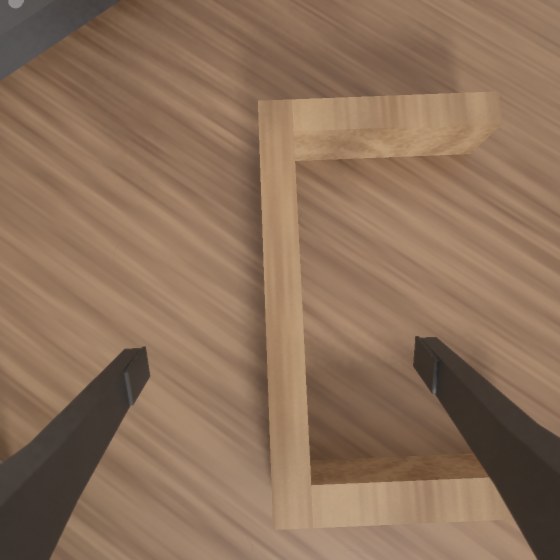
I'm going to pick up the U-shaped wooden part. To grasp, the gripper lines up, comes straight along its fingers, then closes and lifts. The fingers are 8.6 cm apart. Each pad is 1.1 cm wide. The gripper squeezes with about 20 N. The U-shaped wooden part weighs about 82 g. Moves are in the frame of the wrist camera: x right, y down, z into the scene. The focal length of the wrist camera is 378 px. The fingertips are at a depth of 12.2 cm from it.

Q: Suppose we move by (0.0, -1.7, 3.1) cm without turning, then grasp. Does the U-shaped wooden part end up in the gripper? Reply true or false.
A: true

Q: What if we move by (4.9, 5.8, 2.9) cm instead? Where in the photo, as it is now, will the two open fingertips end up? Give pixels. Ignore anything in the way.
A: (296, 491) and (511, 482)

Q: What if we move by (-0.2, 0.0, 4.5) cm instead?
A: (179, 339) and (373, 332)

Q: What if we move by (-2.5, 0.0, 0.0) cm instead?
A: (71, 361) and (337, 351)

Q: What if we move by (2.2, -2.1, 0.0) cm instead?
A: (216, 297) and (481, 287)

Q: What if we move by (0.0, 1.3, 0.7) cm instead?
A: (155, 394) and (406, 384)

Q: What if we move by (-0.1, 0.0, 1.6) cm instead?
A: (159, 351) and (394, 343)

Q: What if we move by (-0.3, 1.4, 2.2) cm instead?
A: (160, 386) and (386, 377)

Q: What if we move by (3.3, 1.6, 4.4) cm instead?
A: (257, 376) and (452, 368)
